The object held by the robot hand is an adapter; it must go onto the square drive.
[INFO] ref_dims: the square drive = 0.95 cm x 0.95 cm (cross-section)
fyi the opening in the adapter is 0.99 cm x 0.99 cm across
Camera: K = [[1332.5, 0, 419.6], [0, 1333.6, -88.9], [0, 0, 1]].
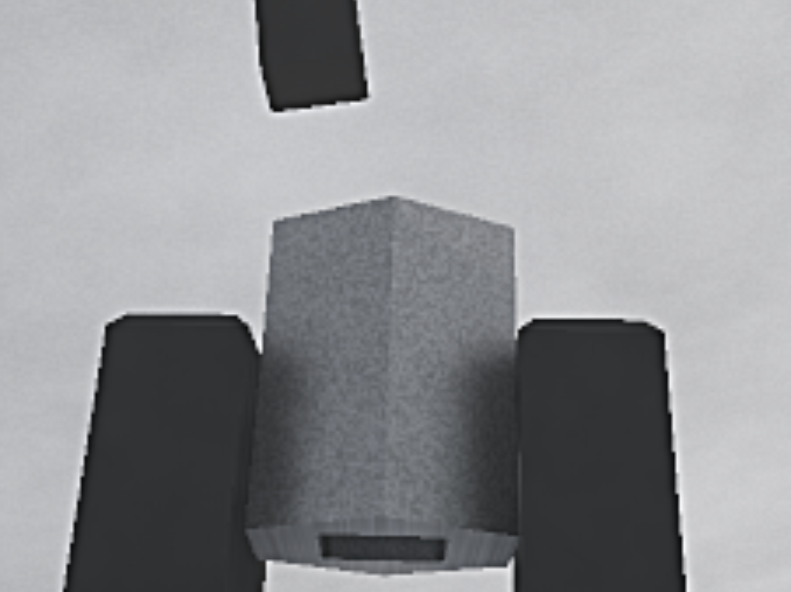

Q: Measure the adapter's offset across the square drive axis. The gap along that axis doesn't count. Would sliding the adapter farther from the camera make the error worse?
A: Yes
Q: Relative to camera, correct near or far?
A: Near
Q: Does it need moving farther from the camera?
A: No.
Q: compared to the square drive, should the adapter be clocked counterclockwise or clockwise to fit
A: counterclockwise
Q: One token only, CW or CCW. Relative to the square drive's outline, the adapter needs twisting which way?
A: CCW
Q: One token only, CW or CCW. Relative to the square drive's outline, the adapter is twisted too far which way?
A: CW
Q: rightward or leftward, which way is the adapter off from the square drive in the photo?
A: rightward
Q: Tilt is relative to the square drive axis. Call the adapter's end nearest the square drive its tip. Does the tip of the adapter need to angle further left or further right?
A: Further left
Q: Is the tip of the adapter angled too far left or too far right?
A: Too far right
